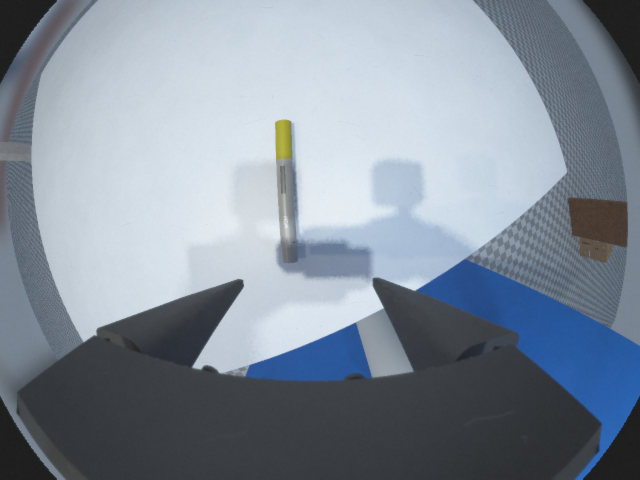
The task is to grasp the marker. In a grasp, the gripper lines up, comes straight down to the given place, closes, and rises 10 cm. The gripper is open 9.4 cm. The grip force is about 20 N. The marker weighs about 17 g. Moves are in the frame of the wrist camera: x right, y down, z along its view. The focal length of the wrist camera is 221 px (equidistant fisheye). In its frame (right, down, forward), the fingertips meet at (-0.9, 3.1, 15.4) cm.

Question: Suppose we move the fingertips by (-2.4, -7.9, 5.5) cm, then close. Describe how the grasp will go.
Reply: It's held firmly, and lifts cleanly.

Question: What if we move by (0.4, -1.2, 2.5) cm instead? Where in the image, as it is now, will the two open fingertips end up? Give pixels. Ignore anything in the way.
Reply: (257, 264) and (370, 262)

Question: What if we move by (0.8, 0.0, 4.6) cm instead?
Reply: (268, 274) and (369, 272)

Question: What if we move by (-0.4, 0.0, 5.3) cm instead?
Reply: (257, 272) and (354, 271)

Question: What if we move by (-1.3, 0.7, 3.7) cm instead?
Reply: (243, 282) and (347, 282)

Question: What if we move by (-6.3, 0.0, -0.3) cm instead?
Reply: (173, 278) and (283, 282)

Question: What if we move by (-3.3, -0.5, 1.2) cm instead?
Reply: (211, 272) and (325, 272)

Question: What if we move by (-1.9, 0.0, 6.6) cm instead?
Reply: (247, 270) and (338, 270)
